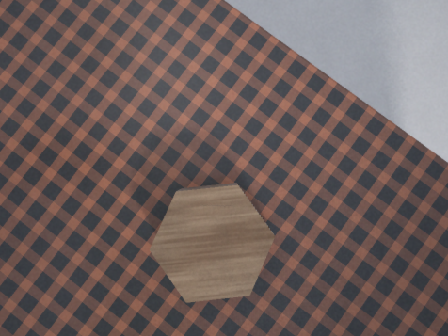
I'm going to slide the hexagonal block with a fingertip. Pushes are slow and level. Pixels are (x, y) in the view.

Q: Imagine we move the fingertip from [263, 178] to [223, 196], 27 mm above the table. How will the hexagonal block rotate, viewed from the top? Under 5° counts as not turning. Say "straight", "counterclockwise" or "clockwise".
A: counterclockwise
